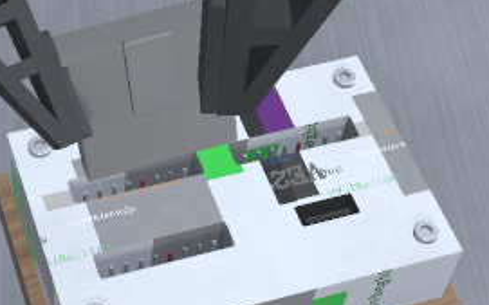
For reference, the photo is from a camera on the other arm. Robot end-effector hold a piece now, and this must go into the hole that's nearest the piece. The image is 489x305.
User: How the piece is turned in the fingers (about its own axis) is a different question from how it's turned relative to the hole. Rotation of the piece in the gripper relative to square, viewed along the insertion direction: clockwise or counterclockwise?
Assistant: Clockwise
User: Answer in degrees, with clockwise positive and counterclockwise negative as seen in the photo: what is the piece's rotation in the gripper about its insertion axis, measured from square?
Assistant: +12°
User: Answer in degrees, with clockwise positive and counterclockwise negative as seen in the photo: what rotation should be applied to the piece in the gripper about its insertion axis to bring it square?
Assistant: -12°
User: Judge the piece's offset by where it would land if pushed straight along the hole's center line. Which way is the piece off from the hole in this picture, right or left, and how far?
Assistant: Left, 2.7 mm
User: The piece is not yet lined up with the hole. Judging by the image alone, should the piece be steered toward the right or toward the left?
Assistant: Toward the right
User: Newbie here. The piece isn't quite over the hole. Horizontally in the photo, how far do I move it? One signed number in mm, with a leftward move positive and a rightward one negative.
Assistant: -2.7 mm
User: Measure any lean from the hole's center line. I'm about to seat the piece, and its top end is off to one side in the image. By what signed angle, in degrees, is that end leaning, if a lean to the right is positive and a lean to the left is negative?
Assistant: -11°
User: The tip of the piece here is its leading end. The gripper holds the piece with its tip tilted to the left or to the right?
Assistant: The tip is tilted to the right.
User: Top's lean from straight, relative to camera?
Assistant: 13° away from the camera.
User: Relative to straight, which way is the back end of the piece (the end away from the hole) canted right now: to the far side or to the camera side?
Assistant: Far side
